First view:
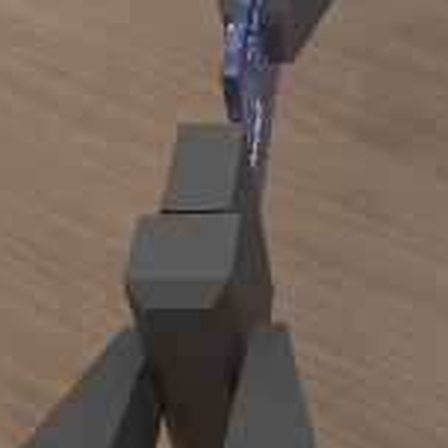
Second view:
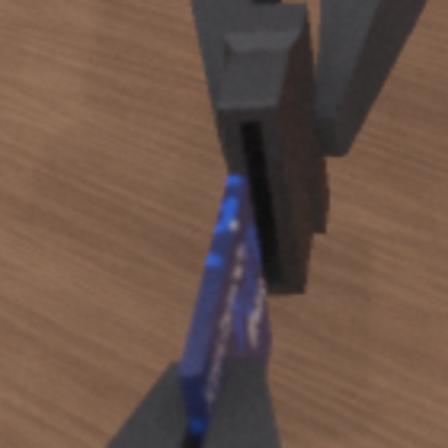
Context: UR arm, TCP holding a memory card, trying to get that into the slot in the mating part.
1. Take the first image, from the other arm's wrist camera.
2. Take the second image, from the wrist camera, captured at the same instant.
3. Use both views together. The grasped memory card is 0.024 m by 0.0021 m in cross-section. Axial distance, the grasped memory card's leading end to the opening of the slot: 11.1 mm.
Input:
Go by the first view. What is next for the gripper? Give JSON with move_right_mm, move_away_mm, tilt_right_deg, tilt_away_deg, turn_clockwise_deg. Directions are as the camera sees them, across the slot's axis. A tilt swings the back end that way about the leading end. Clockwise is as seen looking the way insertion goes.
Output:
{"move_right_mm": 0.0, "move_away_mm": 0.0, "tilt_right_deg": 0, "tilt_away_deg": 0, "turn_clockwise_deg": 0}
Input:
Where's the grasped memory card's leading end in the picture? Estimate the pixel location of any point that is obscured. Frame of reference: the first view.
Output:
[240, 147]
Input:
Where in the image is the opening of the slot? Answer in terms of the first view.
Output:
[230, 210]
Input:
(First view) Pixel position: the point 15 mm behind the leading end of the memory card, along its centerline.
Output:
[253, 72]
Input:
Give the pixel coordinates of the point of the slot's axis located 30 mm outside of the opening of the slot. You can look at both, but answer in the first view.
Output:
[256, 54]
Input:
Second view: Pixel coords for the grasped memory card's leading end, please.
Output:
[251, 260]
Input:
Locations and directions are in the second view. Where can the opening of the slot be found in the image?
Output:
[262, 205]
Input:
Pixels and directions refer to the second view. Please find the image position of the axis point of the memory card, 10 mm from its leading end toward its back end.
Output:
[239, 316]
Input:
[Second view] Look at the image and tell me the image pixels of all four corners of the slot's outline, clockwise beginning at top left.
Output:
[239, 122], [260, 121], [284, 282], [264, 283]
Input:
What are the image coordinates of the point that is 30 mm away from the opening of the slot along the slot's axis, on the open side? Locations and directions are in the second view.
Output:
[228, 372]
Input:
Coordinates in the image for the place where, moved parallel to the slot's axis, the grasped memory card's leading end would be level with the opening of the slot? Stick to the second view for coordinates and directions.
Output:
[262, 205]
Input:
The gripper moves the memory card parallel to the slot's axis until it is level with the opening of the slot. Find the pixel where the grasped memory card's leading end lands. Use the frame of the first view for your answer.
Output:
[230, 210]
